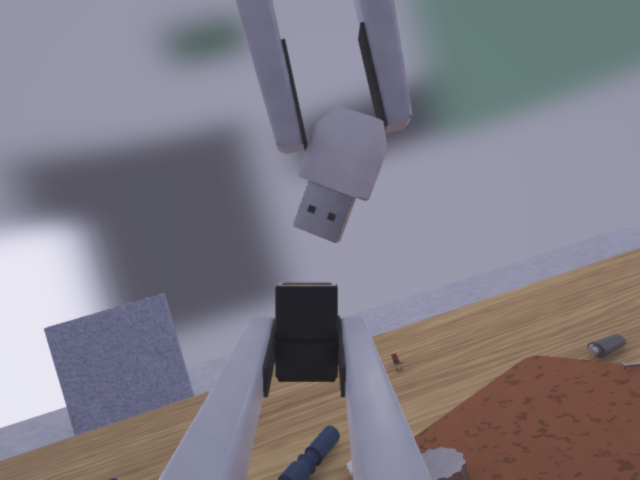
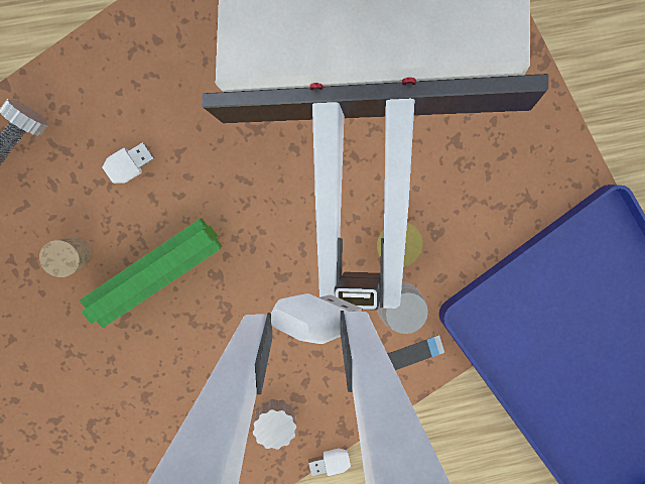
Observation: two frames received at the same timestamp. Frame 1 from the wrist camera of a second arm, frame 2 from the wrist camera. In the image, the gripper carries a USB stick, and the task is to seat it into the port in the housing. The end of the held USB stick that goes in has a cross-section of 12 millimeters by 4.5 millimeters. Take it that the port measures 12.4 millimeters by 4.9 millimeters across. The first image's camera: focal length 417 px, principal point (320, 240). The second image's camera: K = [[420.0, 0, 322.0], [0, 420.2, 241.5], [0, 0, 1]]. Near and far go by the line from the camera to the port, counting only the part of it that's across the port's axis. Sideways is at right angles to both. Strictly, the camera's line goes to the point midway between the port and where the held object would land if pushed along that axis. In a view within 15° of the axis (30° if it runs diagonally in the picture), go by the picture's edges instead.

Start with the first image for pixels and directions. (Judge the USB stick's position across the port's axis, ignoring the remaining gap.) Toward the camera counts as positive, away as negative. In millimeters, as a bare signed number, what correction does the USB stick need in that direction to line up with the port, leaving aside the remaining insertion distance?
-0.9
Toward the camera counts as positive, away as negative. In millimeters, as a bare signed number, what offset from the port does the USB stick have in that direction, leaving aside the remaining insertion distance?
0.9
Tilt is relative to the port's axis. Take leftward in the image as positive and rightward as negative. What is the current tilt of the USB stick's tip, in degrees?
19°
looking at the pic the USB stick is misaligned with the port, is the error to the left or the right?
to the right
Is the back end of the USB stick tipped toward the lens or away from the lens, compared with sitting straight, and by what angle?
Toward the lens, 9°
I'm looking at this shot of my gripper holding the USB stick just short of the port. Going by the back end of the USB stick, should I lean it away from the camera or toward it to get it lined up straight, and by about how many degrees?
Away from the camera, 9°
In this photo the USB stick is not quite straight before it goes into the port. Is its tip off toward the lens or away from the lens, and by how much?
Away from the lens, 9°
